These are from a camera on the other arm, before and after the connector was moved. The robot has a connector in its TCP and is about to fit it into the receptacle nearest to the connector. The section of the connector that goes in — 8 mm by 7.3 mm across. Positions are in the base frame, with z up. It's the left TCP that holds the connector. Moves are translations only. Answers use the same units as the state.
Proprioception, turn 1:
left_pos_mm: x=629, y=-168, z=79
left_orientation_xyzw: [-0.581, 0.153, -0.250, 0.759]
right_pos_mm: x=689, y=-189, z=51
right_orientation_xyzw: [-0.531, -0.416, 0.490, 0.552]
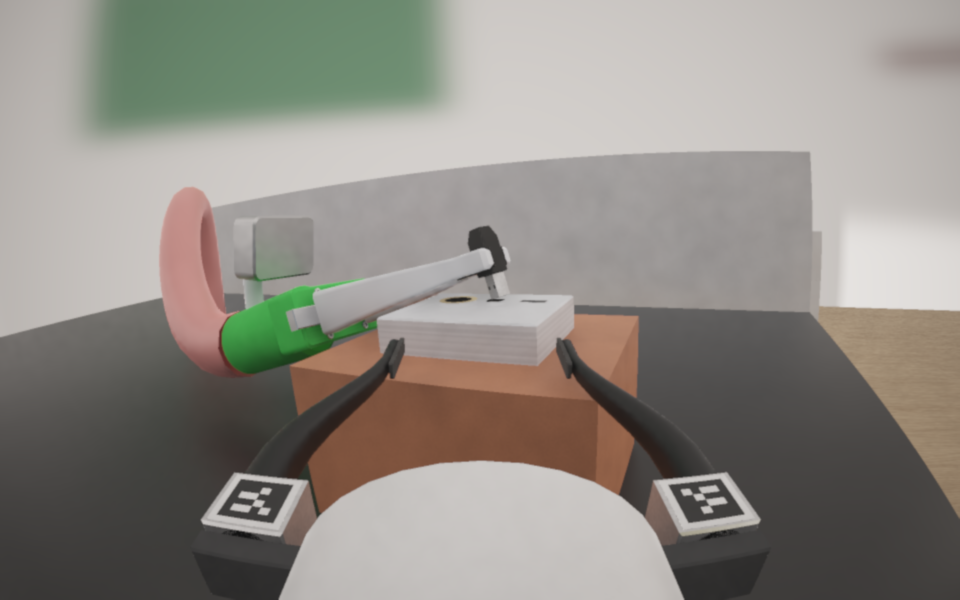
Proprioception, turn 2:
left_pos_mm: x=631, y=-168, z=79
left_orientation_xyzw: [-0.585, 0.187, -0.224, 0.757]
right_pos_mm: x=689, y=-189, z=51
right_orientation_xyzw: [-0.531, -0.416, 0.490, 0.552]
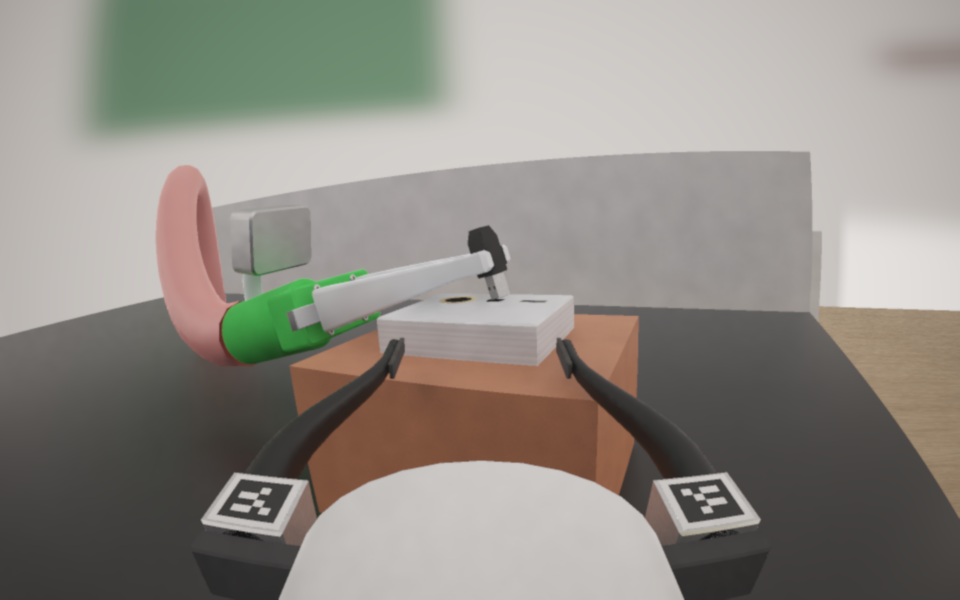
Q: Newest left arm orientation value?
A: [-0.585, 0.187, -0.224, 0.757]
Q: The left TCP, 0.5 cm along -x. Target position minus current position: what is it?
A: x=-5, y=0, z=0
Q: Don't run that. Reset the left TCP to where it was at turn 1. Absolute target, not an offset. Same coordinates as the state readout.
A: x=629, y=-168, z=79
